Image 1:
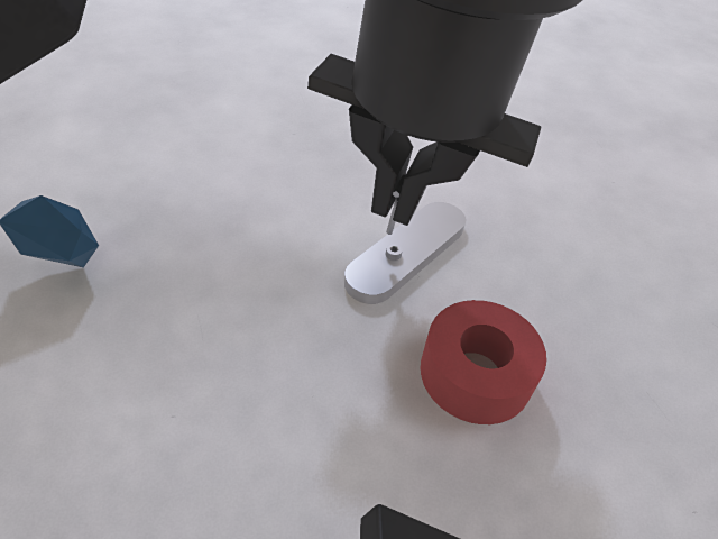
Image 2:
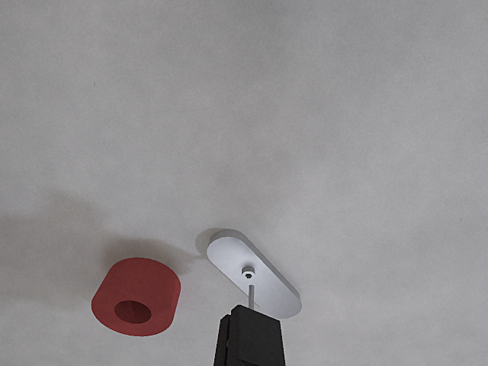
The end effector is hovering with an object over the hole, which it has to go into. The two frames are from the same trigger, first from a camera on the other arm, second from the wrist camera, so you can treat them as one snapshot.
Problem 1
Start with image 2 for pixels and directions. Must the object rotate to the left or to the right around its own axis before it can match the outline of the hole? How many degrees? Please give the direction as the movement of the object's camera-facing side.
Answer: Unclear from this view: probably between 7° right and 49° right. A closer look or another angle would help.
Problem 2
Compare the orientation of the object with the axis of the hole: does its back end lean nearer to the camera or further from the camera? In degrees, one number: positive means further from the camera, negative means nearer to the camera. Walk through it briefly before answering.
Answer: Tip at [251, 286]
10 mm back along its center line: [251, 303]
If it were straight, that would be at [251, 302]
The difference has a component of 1.1 px further from the camera
At about 1.33 px/mm, that's 1.1 / 1.33 = 0.8 mm
Its back end leans asin(0.8 / 10) = 5° that way, so its tip points nearer to the camera
=> 5
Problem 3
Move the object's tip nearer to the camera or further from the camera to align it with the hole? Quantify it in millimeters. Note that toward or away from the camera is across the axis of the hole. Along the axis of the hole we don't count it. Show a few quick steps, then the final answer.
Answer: Image 2: tip at [251, 286], hole at [248, 276]
Image 1: tip at [389, 232], hole at [394, 248]
Let g be the gap along the axis, d the offset away from image 2's camera, and s the offset to the right in image 2
s ≈ 1.6 mm
In image 2 it looks 4.9 mm out along the axis: 0.75 g + 0.66 d = 4.9
In image 1 it looks -3.5 mm across the axis (right is positive): 0.92 d - 0.38 s = -3.5
Solving: g = 9.3 mm, d = -3.1 mm
=> 3.1 mm further
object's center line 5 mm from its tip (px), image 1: [391, 224]
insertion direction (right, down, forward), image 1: [-0.07, 0.68, 0.73]
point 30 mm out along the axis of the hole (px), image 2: [248, 327]
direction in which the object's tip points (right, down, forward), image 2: [0.04, -0.55, 0.83]
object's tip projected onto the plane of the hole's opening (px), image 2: [251, 272]
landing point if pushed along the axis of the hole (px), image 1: [387, 247]
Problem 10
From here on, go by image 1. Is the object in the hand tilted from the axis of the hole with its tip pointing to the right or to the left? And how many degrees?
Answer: 5° left
